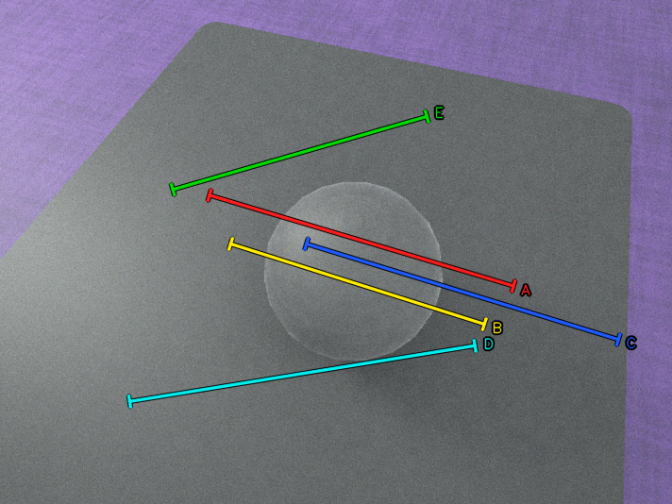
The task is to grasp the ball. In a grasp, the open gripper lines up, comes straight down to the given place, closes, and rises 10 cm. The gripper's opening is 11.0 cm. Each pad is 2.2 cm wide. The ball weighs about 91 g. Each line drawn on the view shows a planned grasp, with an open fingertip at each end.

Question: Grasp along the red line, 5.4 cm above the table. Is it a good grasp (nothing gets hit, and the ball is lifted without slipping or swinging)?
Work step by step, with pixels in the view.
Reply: Open fingertips: (209, 195) and (513, 285)
Way in: clear.
The fingers overlap it by 1.2 cm from their tips.
They meet a corner or a slope.
That's too steep for friction to hold.
Answer: No
